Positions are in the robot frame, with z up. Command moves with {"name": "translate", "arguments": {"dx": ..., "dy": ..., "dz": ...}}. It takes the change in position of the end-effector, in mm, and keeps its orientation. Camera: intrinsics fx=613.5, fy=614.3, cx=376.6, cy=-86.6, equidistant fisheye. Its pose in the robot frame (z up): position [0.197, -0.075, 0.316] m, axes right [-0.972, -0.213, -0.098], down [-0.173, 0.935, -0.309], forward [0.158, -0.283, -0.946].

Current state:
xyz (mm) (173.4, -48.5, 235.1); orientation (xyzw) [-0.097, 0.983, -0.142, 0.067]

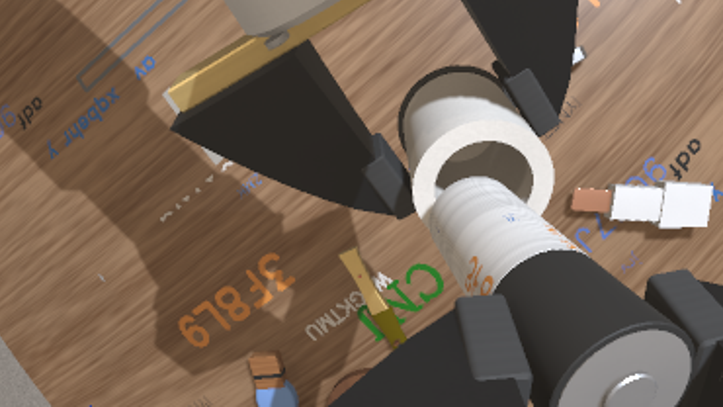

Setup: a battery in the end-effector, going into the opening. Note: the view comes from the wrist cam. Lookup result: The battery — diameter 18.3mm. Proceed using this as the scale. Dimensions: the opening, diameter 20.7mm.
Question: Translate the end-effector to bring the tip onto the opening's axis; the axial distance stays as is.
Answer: {"name": "translate", "arguments": {"dx": -1.8, "dy": -5.5, "dz": 1.2}}
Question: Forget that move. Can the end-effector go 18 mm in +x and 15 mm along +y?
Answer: {"name": "translate", "arguments": {"dx": 18.0, "dy": 15.0, "dz": 0.0}}
